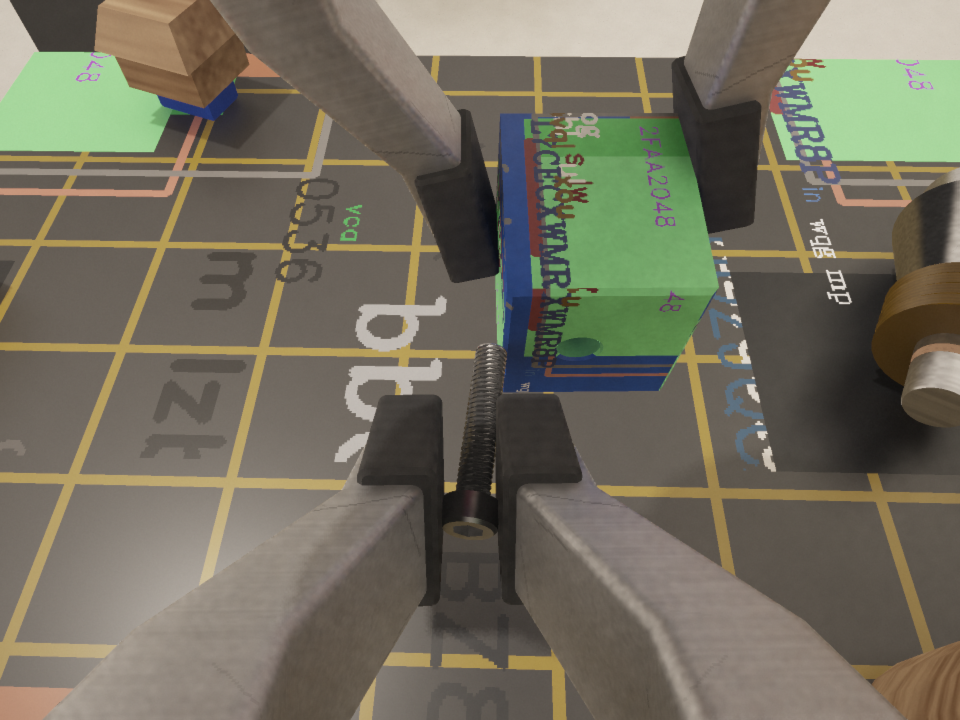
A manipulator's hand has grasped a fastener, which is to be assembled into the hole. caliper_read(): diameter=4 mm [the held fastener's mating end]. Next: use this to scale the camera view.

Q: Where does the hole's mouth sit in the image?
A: (578, 349)

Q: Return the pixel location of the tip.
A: (491, 351)

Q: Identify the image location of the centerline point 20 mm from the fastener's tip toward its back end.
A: (471, 504)

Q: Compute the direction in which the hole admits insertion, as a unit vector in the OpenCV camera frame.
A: [-0.01, -0.89, 0.46]

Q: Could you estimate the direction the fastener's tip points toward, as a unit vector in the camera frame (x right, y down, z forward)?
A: [0.12, -0.83, 0.55]

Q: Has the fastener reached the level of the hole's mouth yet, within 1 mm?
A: yes

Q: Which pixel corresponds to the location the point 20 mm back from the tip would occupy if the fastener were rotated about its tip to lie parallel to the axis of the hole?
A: (495, 511)

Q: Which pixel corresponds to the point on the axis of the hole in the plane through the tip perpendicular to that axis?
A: (578, 352)

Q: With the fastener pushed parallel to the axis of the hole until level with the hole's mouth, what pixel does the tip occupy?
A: (491, 348)

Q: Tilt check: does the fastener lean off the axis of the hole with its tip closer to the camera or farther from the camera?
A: farther

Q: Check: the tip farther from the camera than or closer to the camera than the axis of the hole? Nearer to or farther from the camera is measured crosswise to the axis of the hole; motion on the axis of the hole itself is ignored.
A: closer

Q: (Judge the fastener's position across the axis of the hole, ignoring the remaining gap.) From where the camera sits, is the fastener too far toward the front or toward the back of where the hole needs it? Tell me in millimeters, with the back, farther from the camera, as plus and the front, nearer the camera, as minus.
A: -1.7 mm

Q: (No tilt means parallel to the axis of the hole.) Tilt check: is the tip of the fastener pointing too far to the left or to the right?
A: right
